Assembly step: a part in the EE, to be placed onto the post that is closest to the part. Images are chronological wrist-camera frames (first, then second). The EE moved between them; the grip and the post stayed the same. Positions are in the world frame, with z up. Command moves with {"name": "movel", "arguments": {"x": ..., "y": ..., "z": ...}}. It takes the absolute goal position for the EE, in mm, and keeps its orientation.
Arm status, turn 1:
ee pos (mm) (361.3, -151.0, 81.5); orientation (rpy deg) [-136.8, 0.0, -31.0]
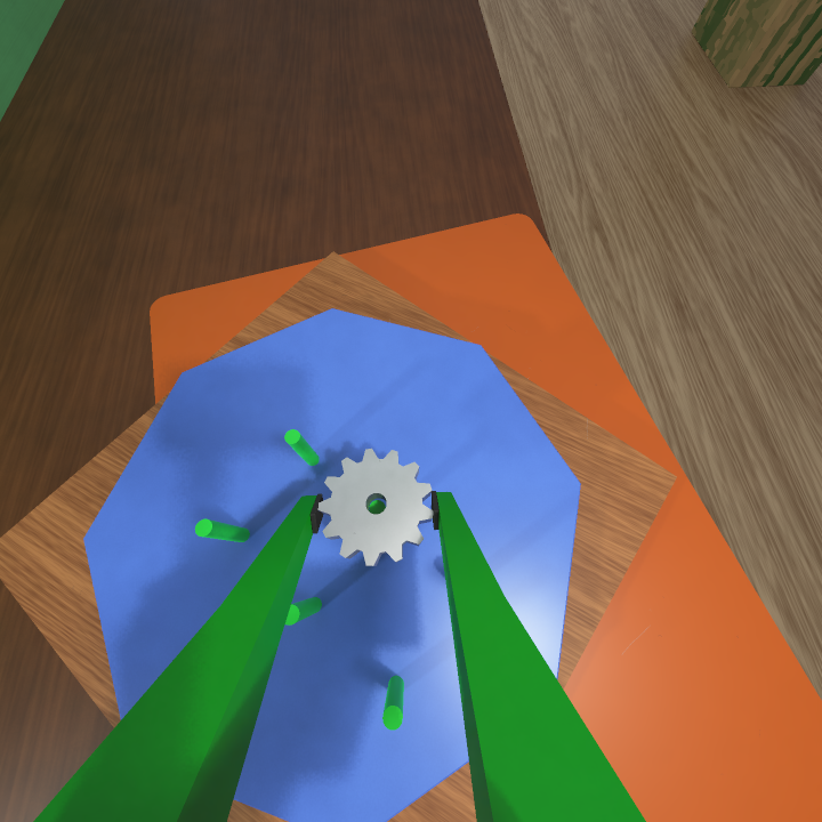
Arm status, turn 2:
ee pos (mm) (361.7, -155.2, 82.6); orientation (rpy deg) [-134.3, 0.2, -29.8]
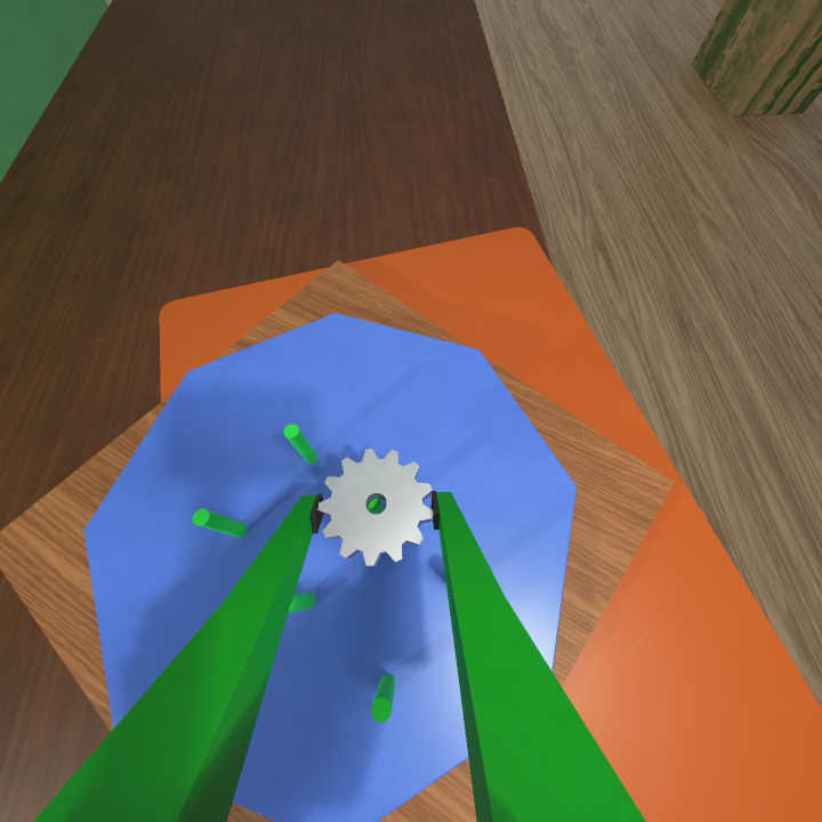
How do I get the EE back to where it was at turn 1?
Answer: {"name": "movel", "arguments": {"x": 361.3, "y": -151.0, "z": 81.5}}

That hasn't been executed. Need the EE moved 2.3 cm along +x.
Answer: {"name": "movel", "arguments": {"x": 384.7, "y": -155.2, "z": 82.6}}
